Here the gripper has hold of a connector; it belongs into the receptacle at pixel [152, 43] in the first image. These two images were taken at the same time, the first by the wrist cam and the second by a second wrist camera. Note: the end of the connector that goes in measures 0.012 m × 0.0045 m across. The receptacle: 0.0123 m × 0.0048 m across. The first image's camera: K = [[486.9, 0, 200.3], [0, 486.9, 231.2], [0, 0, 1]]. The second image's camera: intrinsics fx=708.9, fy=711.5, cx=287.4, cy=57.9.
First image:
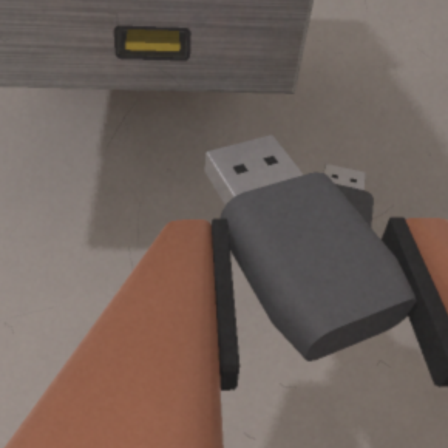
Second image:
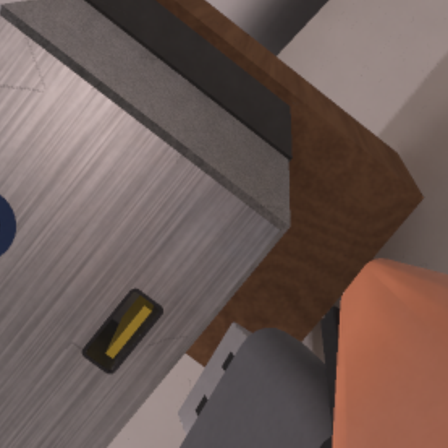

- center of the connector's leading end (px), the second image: (220, 375)
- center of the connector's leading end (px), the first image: (238, 152)

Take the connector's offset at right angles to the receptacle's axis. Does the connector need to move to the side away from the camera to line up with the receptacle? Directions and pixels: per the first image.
No

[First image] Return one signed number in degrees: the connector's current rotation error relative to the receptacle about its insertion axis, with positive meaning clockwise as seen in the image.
-3
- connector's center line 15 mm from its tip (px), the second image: (252, 427)
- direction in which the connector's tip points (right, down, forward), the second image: [-0.31, 0.08, 0.95]

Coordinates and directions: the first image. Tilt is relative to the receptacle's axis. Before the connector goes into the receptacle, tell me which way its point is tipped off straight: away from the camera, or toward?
Toward

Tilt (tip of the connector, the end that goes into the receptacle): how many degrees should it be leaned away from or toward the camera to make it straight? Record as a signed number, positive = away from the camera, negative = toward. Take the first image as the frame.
9°
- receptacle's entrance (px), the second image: (122, 331)
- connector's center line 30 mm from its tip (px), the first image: (339, 298)
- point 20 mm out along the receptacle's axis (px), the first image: (150, 98)
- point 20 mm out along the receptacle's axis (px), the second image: (84, 417)
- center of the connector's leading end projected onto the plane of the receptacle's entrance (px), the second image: (232, 298)
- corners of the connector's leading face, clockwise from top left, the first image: (205, 150), (272, 133), (268, 154), (204, 171)

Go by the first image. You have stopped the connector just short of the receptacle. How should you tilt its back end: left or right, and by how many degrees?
Left, 19°

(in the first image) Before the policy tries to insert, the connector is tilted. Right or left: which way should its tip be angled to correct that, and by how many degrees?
Right, 19 degrees
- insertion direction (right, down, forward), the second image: [0.00, -0.13, 0.99]
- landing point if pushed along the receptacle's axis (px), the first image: (227, 94)
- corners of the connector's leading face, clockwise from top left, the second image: (232, 320), (262, 339), (207, 431), (176, 413)

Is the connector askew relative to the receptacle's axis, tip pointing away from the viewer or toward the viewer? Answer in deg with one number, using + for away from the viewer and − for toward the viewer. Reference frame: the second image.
+17

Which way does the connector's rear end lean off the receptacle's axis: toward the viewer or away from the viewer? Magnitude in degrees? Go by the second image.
toward, 17 degrees
